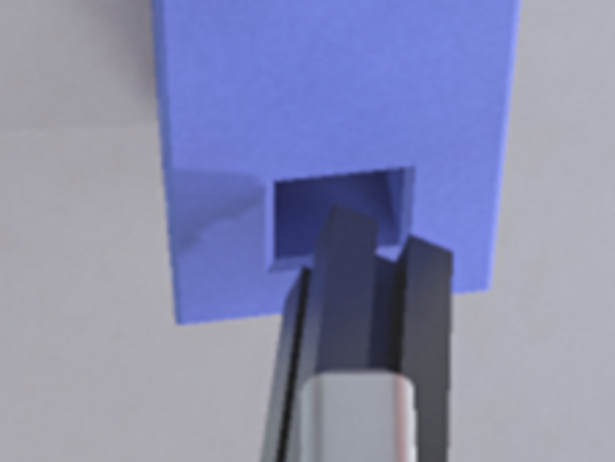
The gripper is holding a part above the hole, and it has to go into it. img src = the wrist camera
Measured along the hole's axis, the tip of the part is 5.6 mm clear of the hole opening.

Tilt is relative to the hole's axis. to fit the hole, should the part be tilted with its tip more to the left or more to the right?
left

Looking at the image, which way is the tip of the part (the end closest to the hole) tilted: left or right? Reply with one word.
right

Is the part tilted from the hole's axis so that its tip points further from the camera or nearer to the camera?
Further

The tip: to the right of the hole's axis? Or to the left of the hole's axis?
Right

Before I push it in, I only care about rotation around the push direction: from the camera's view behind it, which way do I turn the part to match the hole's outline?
Counterclockwise

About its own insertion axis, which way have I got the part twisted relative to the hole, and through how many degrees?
Clockwise, through 23 degrees.

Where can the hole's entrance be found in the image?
(339, 220)

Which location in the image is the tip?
(368, 276)

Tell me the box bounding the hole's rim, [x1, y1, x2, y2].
[273, 172, 406, 267]

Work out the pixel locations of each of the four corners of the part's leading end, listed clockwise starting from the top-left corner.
(335, 202), (453, 251), (400, 348), (284, 301)

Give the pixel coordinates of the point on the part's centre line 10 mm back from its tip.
(360, 358)

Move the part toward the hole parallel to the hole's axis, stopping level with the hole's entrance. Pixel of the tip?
(358, 217)
